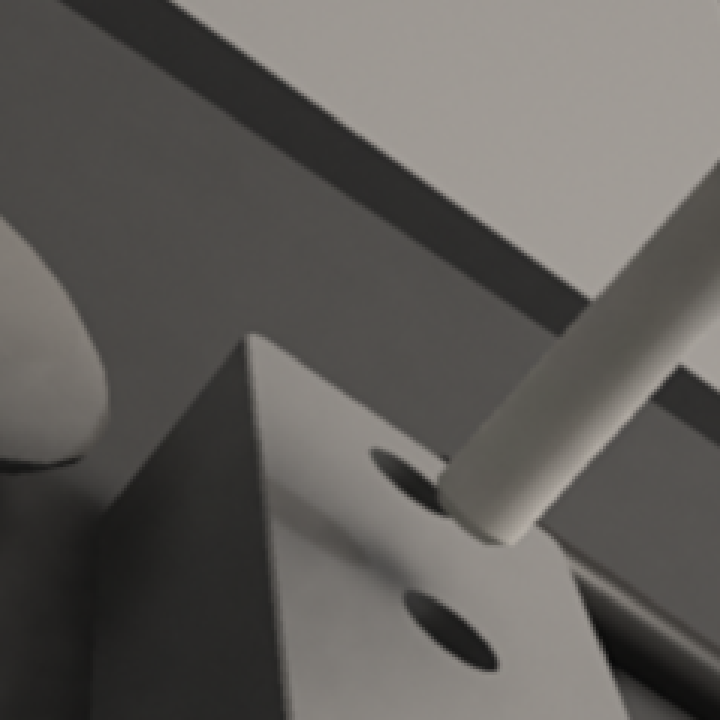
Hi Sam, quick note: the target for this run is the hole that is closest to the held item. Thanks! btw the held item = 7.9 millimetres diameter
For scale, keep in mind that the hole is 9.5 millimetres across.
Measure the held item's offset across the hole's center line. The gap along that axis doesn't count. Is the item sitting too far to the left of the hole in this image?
Yes
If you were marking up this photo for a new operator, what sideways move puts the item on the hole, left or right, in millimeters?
Right, 5 mm
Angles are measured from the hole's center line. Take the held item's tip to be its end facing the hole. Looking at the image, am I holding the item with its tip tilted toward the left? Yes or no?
Yes
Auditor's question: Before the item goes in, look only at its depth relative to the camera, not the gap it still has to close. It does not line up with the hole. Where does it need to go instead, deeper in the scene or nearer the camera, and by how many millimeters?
Nearer the camera, 2 mm
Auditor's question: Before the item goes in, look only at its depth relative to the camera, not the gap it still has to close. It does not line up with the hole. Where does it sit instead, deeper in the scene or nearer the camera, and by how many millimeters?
Deeper in the scene, 2 mm
